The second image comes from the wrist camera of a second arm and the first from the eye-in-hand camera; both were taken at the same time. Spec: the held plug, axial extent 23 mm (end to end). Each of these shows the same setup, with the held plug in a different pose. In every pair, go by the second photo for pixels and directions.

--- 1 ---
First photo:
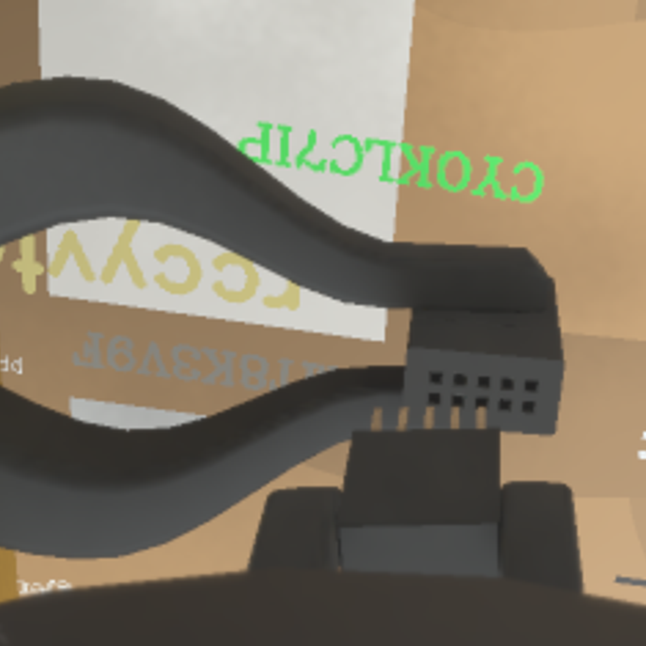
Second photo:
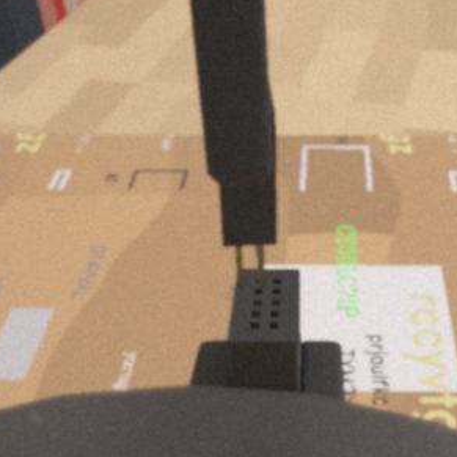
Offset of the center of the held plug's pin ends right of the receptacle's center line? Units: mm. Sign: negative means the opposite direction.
-1.9

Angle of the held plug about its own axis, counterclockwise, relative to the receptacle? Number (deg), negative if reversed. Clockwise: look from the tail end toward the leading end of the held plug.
7

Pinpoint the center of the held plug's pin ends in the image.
[249, 262]

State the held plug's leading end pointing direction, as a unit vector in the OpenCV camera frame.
[-0.02, 0.81, 0.58]

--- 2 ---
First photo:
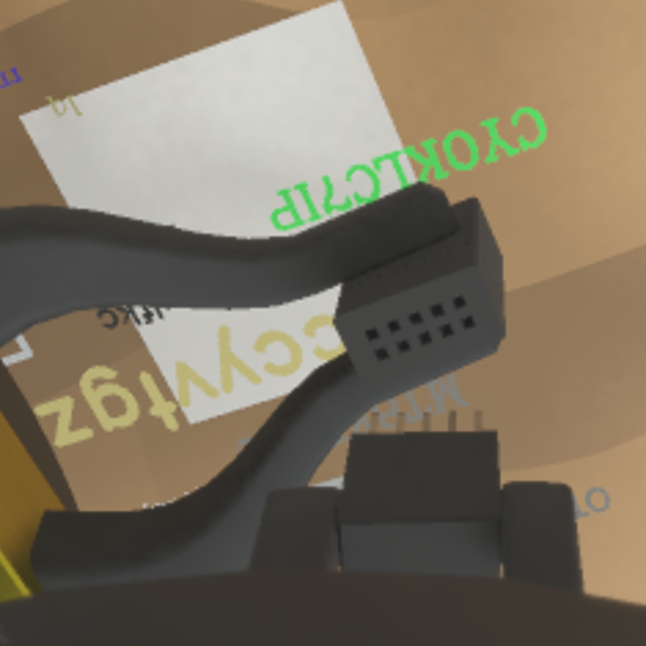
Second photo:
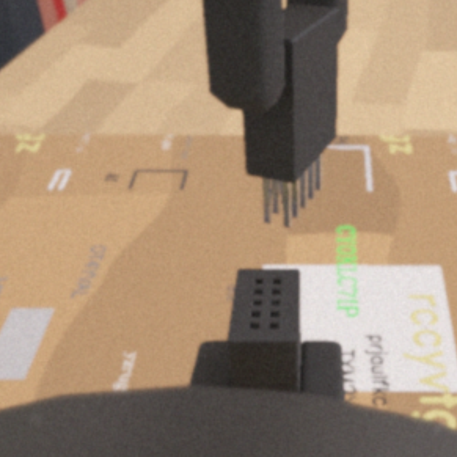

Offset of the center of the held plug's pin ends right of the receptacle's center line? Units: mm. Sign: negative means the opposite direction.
4.1

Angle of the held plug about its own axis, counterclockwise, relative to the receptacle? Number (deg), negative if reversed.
-21

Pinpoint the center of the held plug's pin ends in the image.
[294, 205]

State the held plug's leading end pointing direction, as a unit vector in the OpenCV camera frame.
[0.00, 0.82, 0.57]

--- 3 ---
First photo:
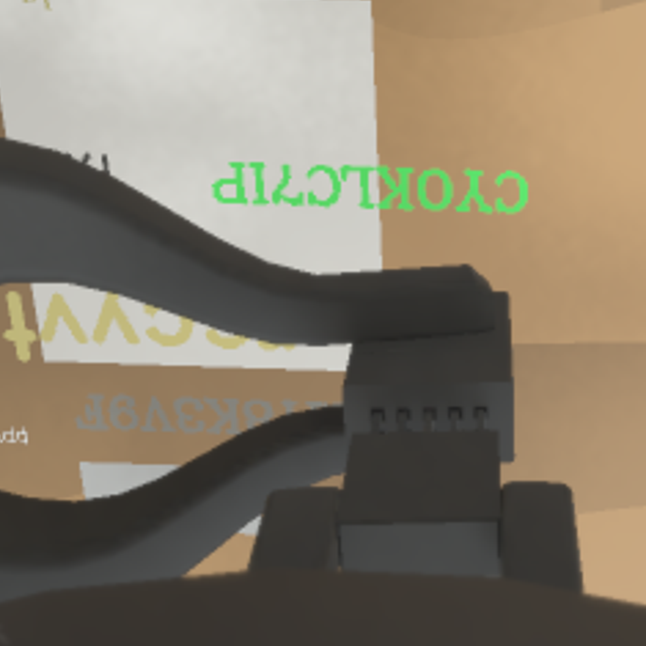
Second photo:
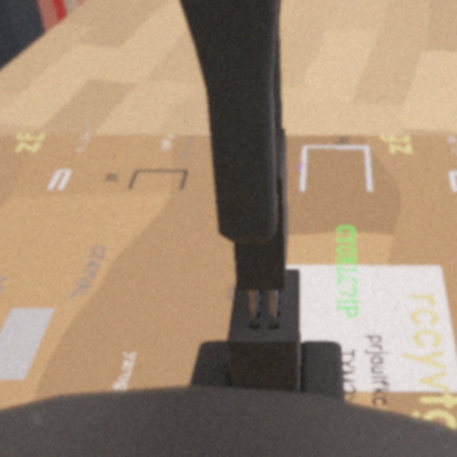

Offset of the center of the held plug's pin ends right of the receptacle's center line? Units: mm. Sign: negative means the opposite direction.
0.0

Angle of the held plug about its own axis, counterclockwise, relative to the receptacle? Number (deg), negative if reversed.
0

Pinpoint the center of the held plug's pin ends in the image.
[265, 301]

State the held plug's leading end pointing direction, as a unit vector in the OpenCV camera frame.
[0.00, 0.81, 0.58]

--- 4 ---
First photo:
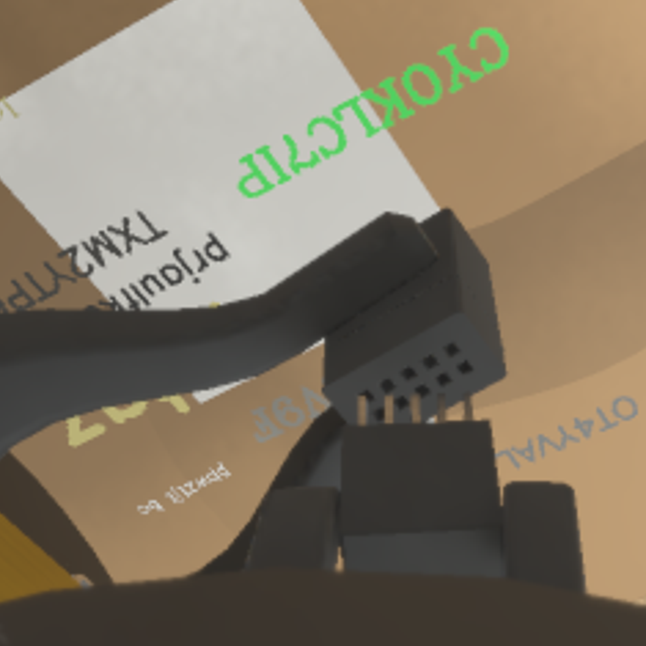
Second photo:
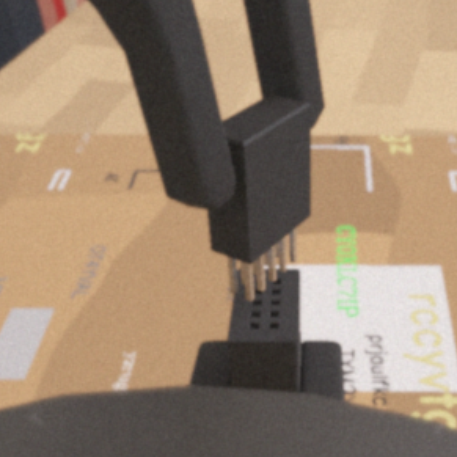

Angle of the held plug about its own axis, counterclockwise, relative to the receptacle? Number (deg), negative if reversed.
-32

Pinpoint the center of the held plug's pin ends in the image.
[264, 276]

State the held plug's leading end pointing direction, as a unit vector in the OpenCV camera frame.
[0.00, 0.81, 0.58]

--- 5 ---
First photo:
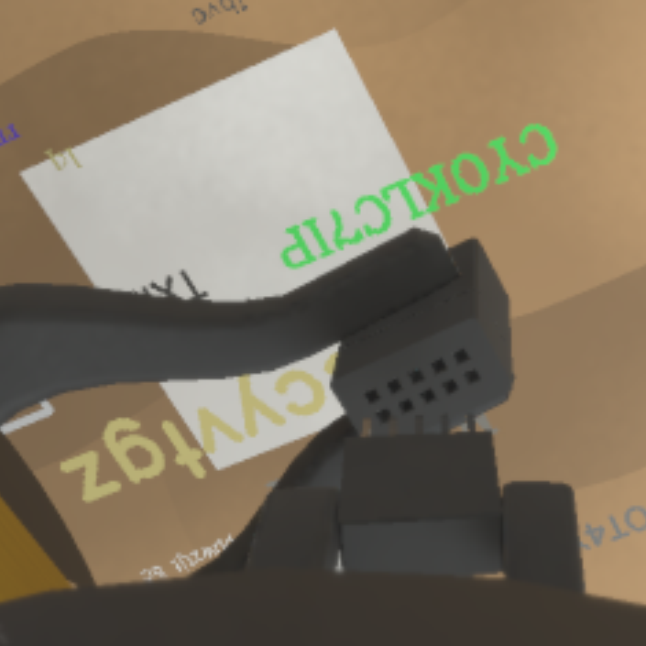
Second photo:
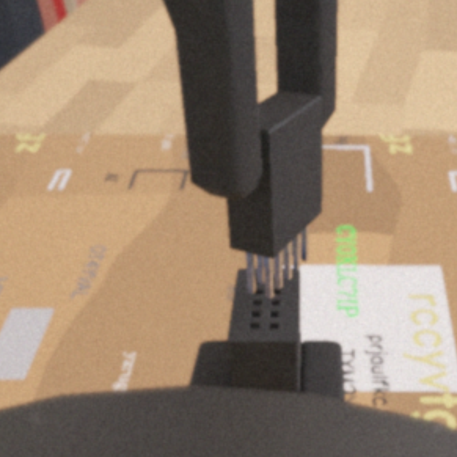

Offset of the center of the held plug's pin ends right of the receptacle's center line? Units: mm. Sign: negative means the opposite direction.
1.9

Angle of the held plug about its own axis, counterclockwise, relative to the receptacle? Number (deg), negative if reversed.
-25

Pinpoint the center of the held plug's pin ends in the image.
[279, 275]

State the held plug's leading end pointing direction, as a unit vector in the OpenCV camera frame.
[0.00, 0.85, 0.53]
